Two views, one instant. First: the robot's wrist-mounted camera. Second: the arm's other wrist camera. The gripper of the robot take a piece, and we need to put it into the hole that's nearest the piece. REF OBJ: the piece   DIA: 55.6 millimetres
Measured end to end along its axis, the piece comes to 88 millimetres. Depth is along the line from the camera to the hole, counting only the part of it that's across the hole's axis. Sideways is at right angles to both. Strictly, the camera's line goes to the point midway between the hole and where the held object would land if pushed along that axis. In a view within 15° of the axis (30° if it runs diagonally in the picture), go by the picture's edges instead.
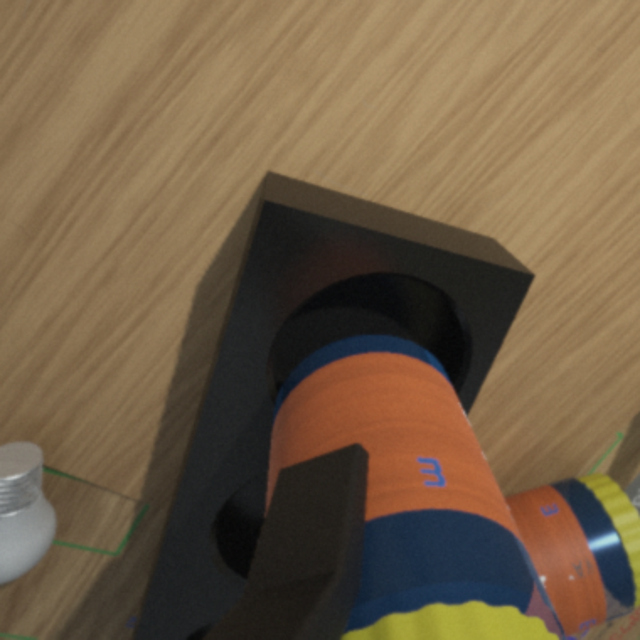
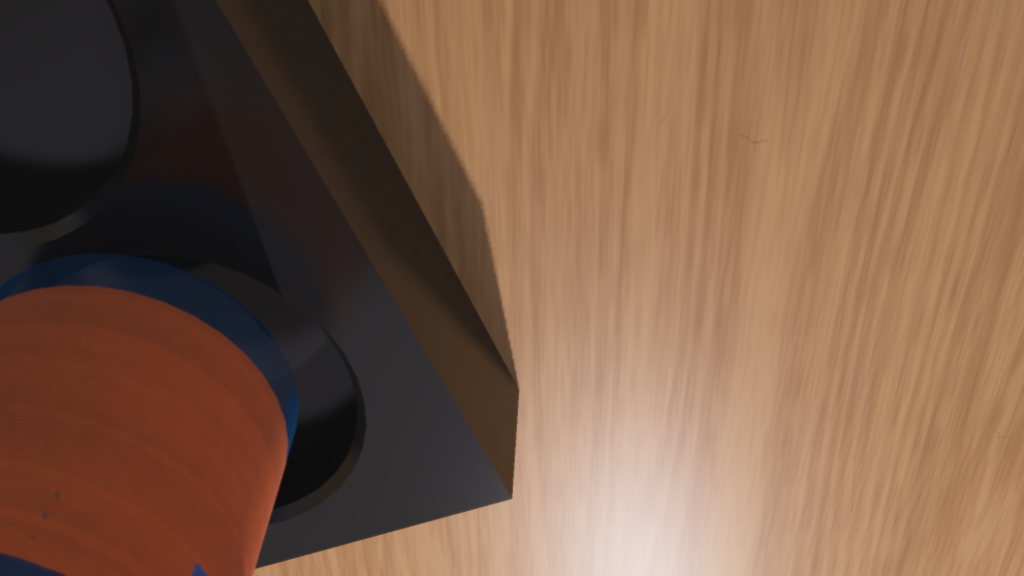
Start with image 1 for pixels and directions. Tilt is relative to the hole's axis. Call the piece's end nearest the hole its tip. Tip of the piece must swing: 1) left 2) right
1

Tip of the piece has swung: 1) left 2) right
2

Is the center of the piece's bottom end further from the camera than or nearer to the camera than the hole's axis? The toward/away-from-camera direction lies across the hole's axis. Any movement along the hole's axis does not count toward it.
further

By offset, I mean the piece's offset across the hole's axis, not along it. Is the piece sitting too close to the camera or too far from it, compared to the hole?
Too far

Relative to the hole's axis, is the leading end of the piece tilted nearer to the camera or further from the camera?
further

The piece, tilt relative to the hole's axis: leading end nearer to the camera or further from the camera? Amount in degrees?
1.6 deg further

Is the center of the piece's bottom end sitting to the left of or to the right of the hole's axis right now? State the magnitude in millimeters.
6.1 mm left

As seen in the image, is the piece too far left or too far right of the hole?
Too far left
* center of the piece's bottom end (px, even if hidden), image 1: (365, 408)
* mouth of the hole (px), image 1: (374, 366)
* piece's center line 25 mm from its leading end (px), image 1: (376, 471)
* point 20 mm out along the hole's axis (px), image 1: (386, 409)
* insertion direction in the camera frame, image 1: [-0.22, -0.36, 0.91]
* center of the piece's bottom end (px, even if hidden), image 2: (141, 384)
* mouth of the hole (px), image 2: (187, 404)
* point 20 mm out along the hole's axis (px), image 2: (148, 481)
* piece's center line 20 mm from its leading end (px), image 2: (98, 463)
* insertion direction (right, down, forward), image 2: [0.05, -0.55, 0.83]
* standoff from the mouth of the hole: 6.7 mm
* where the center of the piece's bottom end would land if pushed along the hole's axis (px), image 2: (154, 360)
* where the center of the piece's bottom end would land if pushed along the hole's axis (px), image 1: (361, 394)

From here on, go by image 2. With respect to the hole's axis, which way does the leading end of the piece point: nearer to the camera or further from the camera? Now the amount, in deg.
1.9 deg further

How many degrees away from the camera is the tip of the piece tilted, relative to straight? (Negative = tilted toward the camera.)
1.9°

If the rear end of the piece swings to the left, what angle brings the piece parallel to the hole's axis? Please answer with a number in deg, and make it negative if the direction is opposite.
1.7
